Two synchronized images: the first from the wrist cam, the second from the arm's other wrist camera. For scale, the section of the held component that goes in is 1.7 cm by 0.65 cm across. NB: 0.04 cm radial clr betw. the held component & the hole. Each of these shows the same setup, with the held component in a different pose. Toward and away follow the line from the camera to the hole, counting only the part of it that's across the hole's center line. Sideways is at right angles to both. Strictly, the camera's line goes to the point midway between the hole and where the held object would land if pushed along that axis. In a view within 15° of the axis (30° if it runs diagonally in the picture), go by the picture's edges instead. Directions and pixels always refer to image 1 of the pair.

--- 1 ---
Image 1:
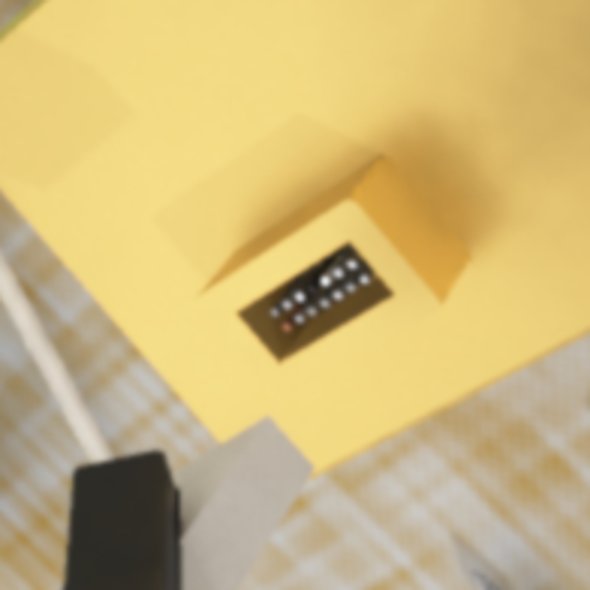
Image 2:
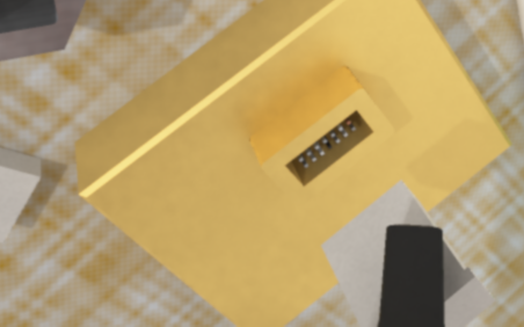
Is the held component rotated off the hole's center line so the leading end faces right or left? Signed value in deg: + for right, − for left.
0
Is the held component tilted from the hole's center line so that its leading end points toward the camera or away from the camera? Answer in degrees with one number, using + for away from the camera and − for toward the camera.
0
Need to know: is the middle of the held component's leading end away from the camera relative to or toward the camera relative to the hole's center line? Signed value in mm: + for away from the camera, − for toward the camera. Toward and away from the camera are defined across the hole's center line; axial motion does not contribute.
+1.0
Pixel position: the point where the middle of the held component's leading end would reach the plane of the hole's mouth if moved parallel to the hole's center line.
(335, 328)

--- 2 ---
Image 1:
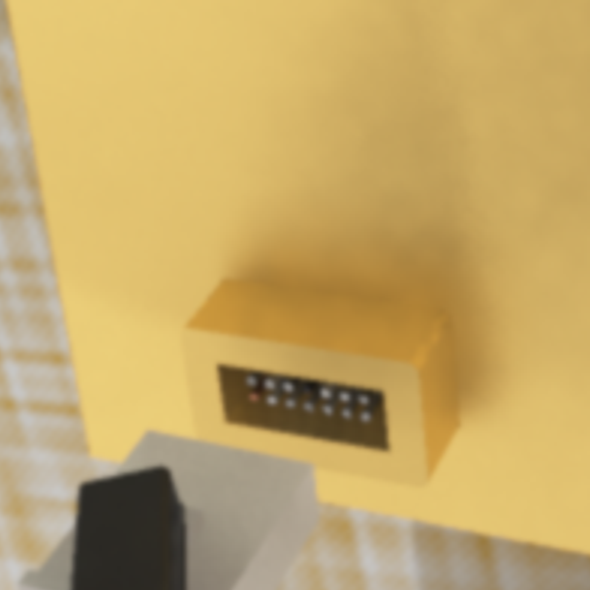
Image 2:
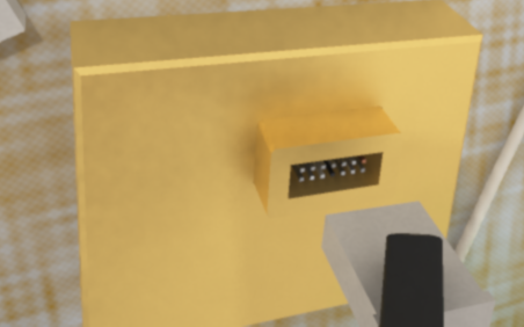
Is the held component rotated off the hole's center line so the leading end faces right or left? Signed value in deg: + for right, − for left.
0
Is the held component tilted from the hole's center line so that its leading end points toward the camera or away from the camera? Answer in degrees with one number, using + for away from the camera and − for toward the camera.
0
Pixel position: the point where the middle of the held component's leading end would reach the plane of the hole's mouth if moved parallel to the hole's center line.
(285, 397)

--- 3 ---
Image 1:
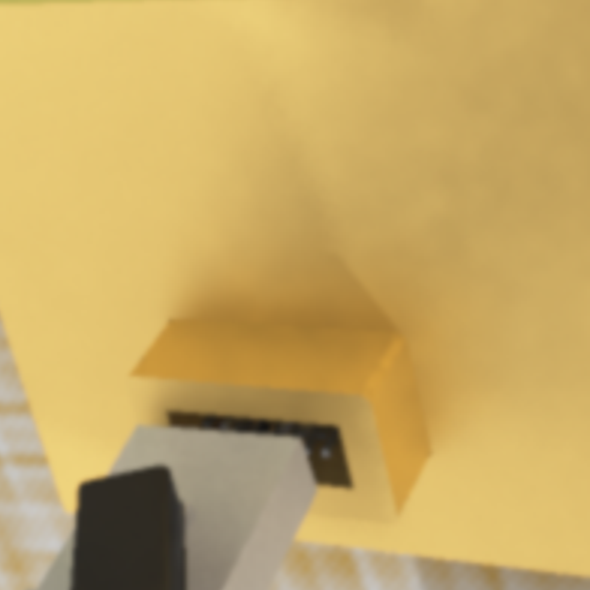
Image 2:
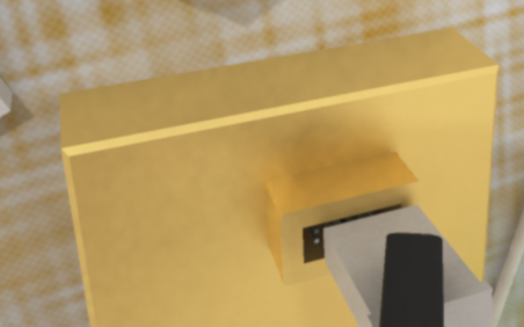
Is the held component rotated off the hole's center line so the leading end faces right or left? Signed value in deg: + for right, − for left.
-3
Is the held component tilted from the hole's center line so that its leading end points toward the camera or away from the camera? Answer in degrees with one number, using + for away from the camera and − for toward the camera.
-3
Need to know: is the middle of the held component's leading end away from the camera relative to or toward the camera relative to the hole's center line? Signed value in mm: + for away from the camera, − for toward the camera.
+1.9
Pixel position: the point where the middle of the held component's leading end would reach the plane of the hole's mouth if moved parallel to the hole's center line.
(231, 448)

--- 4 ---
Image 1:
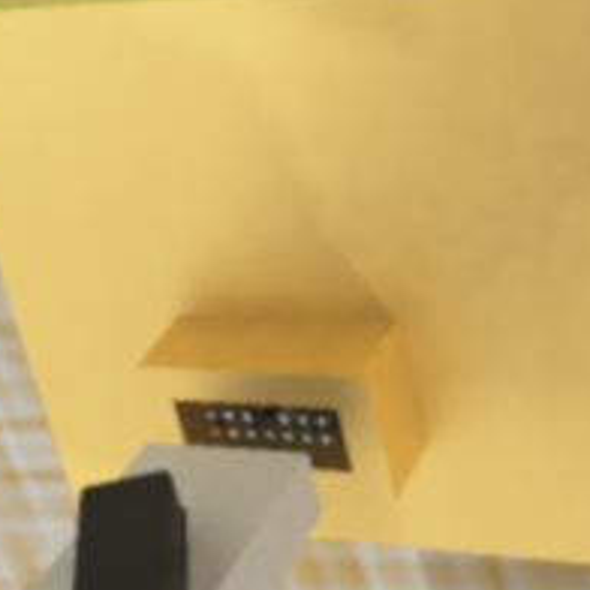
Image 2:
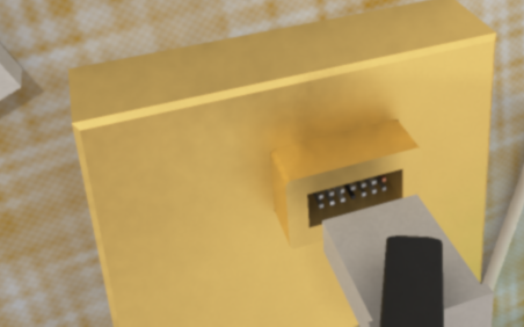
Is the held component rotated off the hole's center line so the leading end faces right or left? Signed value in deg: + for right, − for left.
0
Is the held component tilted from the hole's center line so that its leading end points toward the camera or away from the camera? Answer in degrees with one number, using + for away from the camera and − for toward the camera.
0
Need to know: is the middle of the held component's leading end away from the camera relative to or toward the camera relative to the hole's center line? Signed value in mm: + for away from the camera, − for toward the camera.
0.0
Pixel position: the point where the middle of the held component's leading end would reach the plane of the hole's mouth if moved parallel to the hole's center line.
(261, 435)

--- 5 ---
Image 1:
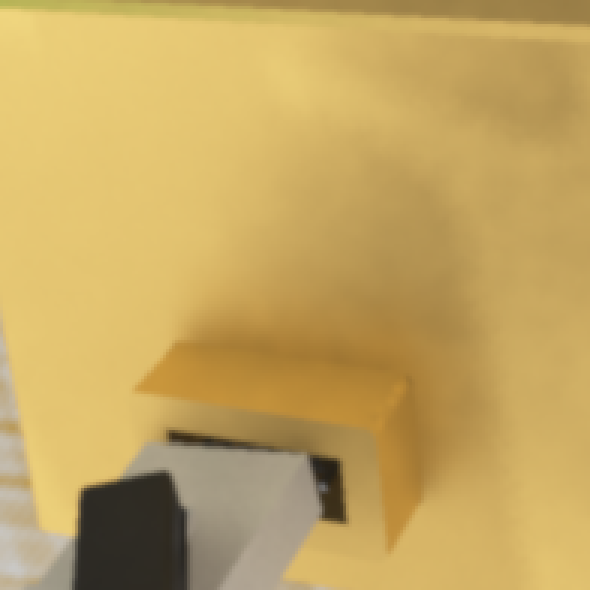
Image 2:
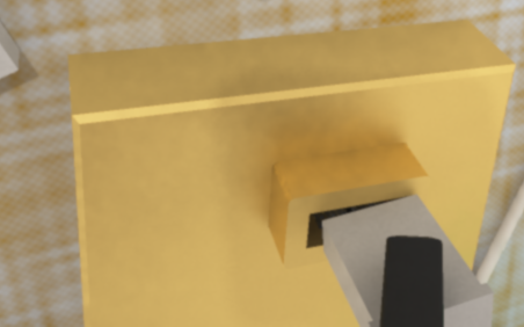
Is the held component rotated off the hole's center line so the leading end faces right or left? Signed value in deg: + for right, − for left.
-1
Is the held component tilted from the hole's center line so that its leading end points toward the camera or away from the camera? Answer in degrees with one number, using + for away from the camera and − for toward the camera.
-2
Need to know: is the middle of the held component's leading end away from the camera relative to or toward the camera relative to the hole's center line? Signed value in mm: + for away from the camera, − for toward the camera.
+1.1
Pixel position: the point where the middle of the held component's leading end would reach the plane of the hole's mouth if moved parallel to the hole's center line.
(235, 472)

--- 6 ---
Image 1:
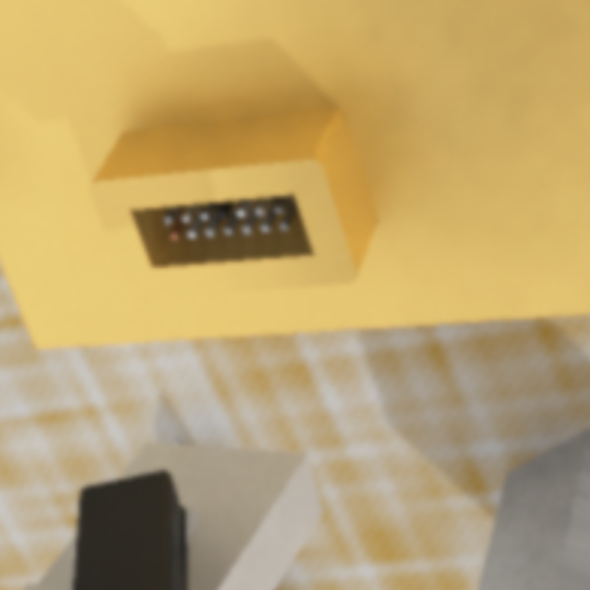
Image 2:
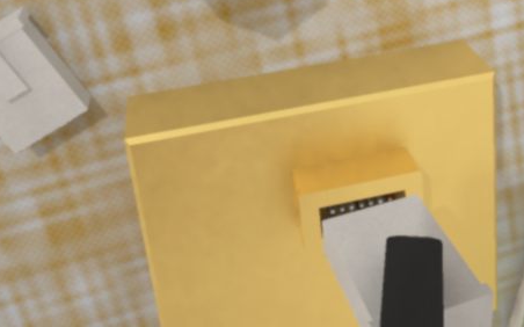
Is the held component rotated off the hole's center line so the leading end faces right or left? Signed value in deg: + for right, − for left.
+9
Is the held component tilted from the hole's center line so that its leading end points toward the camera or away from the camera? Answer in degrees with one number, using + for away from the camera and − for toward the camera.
0
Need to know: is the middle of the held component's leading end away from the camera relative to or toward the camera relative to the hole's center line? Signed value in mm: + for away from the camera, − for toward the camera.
+9.2
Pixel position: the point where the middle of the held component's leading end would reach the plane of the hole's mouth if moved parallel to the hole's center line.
(289, 340)
